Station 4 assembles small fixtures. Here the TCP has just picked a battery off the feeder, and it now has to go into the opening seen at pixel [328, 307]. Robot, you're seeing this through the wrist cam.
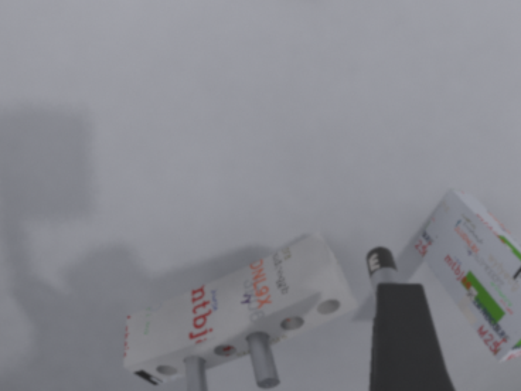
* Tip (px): (379, 257)
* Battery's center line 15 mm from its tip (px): (385, 279)
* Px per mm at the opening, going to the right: 2.1
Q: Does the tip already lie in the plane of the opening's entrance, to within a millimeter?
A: No
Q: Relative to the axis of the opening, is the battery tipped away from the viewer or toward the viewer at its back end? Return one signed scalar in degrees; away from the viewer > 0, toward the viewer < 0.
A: -17
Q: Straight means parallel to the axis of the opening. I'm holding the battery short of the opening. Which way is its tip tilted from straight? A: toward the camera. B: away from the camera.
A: B
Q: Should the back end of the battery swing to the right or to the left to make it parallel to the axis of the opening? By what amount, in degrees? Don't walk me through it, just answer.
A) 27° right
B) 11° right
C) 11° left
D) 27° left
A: B
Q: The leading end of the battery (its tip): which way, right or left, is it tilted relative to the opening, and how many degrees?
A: Right, 11°
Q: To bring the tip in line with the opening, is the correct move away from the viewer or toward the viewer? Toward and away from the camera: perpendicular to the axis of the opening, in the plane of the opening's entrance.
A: Away
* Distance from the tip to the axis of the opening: 0.0422 m
